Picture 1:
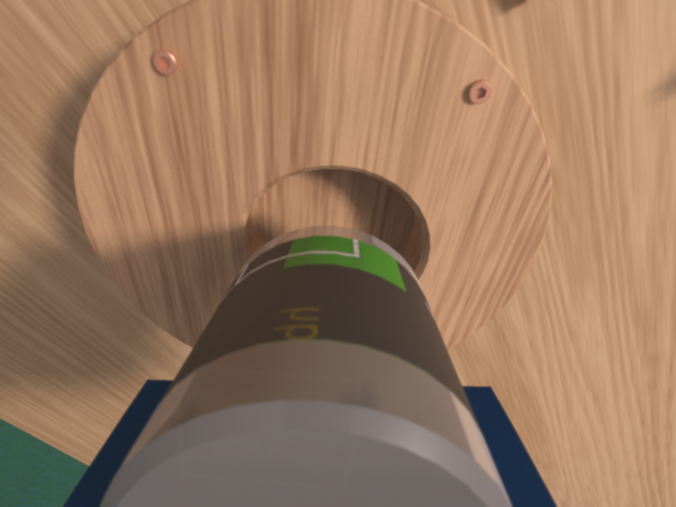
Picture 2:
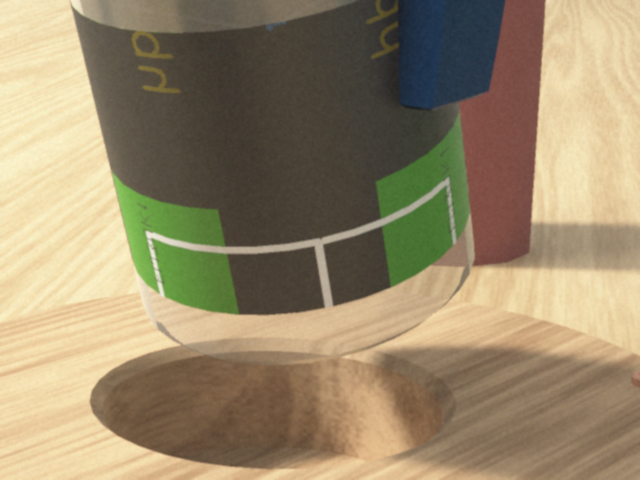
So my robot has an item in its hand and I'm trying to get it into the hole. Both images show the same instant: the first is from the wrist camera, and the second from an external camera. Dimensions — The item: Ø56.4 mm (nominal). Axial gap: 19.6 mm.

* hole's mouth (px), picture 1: [332, 253]
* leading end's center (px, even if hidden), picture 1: [327, 315]
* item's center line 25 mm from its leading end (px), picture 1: [323, 369]
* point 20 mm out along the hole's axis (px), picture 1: [331, 298]
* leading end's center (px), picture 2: [308, 275]
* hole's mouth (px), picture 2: [273, 395]
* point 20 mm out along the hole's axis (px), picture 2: [276, 281]
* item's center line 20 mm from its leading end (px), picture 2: [290, 170]
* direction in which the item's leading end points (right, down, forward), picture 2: [0.14, 0.86, 0.49]
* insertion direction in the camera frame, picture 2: [-0.03, 0.97, 0.25]
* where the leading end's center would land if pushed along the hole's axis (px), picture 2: [305, 384]
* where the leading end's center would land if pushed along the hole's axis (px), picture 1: [329, 271]

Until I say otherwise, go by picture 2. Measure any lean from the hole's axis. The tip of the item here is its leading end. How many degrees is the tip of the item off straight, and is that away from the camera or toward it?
15°, away from the camera

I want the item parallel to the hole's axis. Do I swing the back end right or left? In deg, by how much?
right, 10°

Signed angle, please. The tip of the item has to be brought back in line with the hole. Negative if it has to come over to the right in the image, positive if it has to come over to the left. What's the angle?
10°

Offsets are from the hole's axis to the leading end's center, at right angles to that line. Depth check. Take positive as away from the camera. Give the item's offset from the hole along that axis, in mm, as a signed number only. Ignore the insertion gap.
+6

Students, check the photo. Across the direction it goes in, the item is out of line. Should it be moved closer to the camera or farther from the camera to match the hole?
Closer

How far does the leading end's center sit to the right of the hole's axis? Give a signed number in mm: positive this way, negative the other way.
+5

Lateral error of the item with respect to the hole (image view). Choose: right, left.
Right
